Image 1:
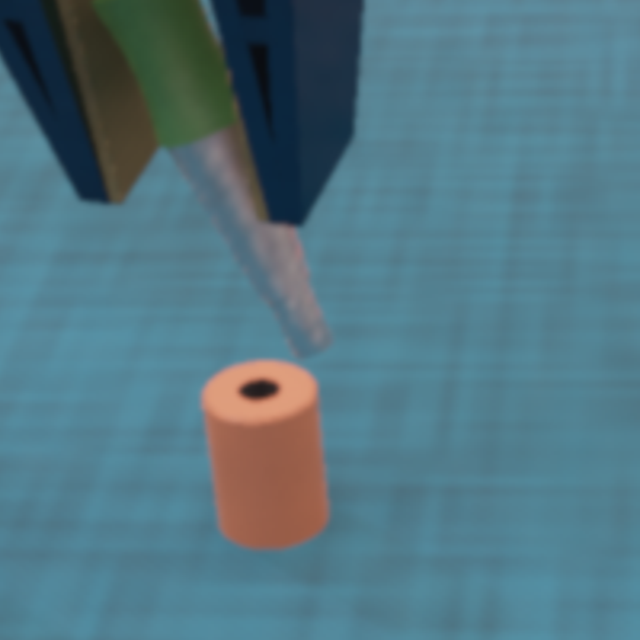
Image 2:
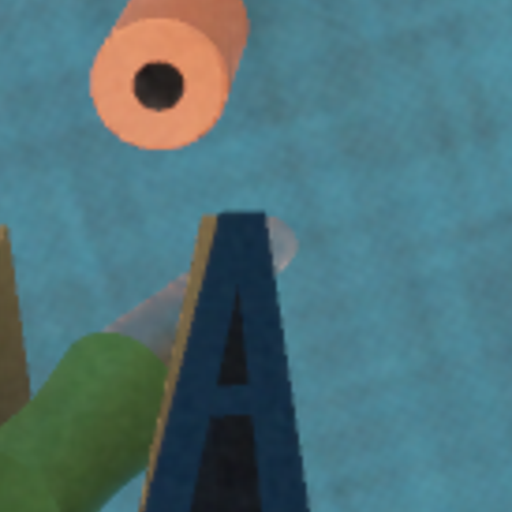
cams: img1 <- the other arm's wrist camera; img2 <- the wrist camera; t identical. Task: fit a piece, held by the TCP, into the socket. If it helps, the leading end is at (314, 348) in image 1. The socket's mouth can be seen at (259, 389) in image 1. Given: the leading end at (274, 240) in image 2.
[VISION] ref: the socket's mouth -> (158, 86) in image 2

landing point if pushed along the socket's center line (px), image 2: (287, 180)
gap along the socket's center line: 13 mm
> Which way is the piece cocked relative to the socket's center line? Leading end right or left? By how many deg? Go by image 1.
19° right
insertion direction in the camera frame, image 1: [0.04, 0.78, 0.63]
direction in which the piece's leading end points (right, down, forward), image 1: [0.37, 0.78, 0.51]
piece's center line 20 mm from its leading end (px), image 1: (231, 173)
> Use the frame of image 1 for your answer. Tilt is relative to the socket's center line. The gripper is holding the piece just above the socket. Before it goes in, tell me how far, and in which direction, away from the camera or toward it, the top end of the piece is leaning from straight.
8 degrees, away from the camera
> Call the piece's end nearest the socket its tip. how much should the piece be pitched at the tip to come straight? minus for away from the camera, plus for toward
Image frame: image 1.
-8°
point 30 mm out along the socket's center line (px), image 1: (230, 138)
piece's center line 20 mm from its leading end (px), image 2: (158, 359)
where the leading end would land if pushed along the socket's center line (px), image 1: (323, 450)
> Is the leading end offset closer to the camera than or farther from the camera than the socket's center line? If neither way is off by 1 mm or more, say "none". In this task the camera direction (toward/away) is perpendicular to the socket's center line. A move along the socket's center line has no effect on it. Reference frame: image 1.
closer
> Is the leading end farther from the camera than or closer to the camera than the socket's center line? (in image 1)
closer
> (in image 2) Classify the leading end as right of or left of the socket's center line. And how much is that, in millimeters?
14 mm right
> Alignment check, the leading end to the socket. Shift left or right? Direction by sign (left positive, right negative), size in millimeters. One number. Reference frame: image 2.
14
